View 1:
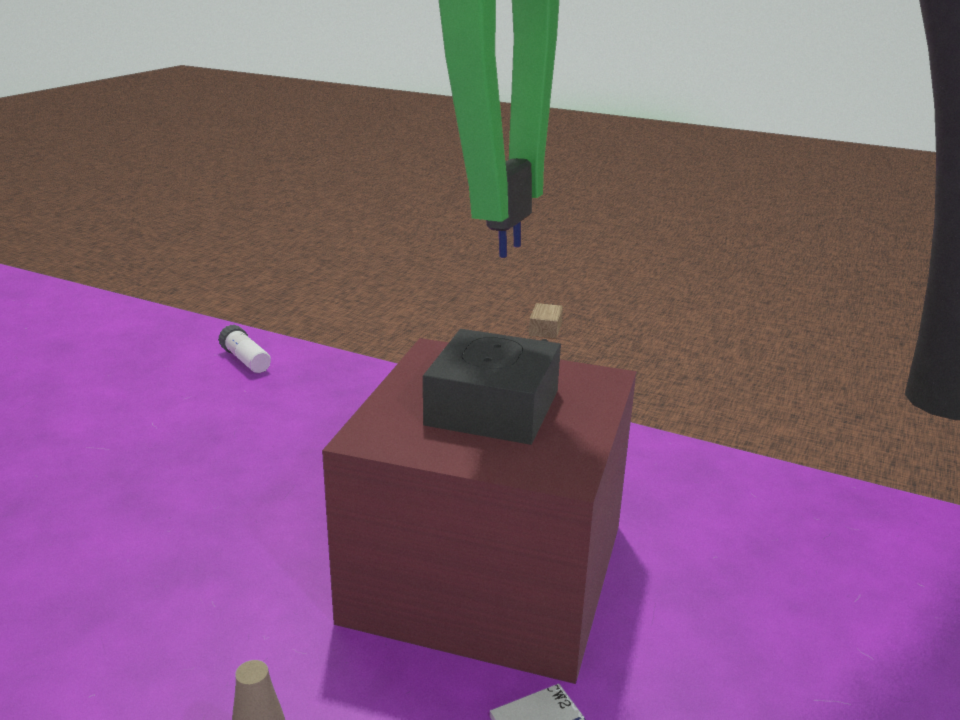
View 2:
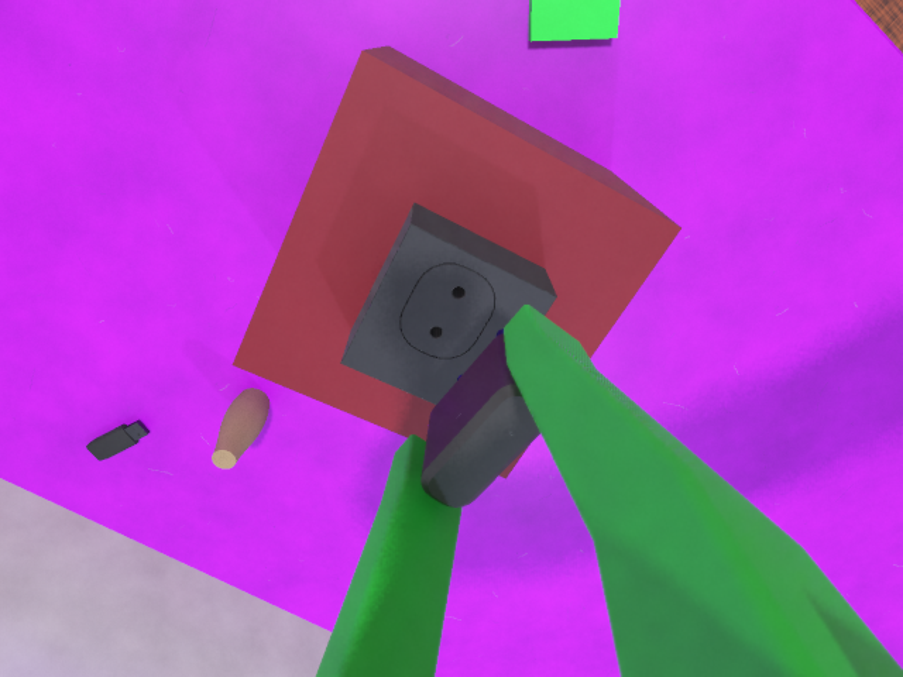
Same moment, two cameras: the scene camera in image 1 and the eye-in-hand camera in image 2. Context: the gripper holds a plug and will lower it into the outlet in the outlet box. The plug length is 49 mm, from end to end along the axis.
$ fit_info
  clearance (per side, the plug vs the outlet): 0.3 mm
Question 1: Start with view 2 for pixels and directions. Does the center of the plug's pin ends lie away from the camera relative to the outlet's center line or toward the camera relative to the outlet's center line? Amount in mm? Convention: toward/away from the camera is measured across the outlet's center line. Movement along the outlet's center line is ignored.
toward, 9.9 mm

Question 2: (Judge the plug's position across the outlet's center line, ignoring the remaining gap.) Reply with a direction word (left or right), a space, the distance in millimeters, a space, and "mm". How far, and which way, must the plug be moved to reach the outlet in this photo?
left 11.3 mm

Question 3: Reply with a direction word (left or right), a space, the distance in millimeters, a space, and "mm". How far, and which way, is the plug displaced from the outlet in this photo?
right 11.3 mm

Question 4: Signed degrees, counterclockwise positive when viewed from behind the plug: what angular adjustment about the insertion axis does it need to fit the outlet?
+9

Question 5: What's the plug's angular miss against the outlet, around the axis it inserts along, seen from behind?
9 degrees clockwise

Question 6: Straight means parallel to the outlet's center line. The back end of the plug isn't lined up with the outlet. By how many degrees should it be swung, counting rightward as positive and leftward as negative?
+3°

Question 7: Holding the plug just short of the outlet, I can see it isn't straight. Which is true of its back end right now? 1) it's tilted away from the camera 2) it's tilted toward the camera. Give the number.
2

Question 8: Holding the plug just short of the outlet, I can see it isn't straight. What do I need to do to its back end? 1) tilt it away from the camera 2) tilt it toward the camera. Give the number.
1
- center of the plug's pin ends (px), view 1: (510, 251)
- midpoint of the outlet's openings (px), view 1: (492, 352)
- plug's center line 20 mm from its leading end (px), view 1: (509, 217)
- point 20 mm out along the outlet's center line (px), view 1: (493, 320)
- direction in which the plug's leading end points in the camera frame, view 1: [0.04, 0.90, 0.43]
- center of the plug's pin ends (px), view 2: (483, 357)
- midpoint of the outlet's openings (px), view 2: (447, 312)
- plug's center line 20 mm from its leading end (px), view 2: (483, 391)
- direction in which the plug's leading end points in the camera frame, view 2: [0.04, -0.42, 0.91]
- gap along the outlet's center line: 56.9 mm
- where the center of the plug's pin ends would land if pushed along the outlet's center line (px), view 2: (474, 287)
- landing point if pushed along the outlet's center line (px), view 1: (506, 343)

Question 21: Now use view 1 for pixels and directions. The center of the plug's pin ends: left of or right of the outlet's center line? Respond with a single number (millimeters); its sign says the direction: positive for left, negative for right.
-8.0

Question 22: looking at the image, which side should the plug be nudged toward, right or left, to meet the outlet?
left
